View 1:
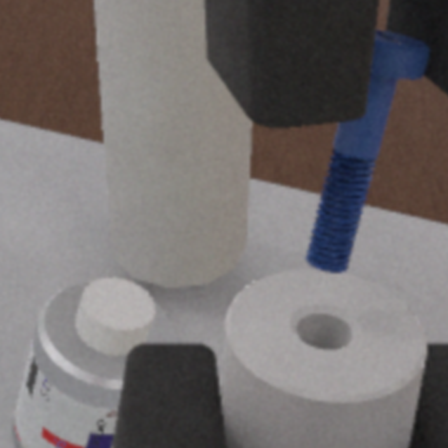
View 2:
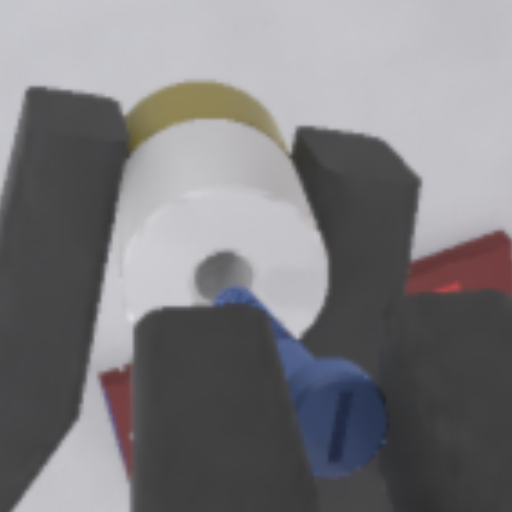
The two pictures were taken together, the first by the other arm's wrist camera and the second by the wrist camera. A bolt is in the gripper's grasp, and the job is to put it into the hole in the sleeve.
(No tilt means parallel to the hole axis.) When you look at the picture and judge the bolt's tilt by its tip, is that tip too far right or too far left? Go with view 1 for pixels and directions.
The tip is too far left.
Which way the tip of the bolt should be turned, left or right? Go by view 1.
It should be turned to the right.
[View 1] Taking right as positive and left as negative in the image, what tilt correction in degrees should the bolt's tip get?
7°
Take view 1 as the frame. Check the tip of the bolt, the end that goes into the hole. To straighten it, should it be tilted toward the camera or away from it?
Away from it
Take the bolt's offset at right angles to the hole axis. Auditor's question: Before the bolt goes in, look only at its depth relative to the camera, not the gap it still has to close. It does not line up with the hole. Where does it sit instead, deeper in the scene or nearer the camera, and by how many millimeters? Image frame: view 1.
Deeper in the scene, 1 mm
